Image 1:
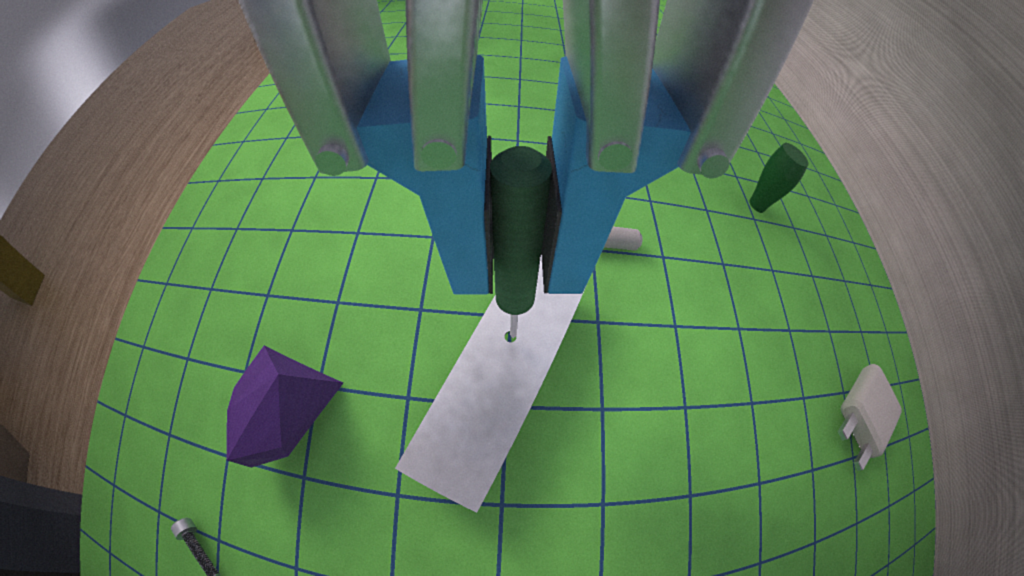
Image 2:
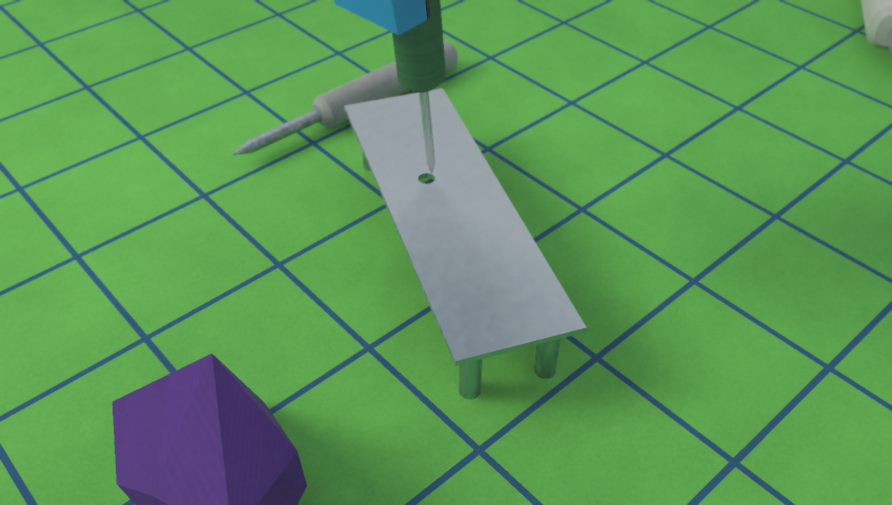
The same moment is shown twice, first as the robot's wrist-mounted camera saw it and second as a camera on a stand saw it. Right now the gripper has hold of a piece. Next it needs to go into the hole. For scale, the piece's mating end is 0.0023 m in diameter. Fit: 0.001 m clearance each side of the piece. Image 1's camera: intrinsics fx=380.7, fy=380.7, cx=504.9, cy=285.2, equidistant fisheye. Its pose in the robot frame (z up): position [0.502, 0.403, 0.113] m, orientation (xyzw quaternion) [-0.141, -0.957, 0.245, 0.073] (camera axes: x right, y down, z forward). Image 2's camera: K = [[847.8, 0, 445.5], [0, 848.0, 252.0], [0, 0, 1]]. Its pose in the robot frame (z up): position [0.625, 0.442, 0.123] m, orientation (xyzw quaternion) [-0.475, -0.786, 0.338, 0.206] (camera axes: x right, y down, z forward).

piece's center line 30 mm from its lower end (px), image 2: x=421, y=71
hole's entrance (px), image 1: x=510, y=336
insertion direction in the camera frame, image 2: [0.00, 0.73, 0.69]
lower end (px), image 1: x=513, y=337
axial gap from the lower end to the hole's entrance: 2.0 mm
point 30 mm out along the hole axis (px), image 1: x=519, y=297
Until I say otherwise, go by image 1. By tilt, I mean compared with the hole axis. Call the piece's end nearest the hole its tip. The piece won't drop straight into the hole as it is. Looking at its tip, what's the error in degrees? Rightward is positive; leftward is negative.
+4°
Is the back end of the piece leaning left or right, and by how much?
Left, 4°
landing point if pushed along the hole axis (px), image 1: x=512, y=339
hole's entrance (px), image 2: x=426, y=178
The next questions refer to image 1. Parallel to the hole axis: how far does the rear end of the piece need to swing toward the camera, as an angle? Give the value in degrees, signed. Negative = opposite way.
1
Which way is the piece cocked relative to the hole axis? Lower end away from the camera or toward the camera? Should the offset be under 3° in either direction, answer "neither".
neither
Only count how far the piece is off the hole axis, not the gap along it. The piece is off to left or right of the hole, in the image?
Right
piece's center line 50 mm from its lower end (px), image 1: x=517, y=252
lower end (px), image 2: x=431, y=173
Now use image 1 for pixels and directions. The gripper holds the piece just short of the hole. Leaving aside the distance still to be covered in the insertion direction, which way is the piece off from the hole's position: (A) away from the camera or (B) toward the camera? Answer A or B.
B
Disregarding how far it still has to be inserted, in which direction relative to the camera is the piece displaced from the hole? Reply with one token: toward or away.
toward
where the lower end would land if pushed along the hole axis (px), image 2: x=432, y=179
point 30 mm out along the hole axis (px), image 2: x=424, y=76
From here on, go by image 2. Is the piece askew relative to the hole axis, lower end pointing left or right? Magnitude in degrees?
right, 4°
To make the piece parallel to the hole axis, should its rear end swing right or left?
right
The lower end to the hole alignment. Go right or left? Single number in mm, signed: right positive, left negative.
-1.4
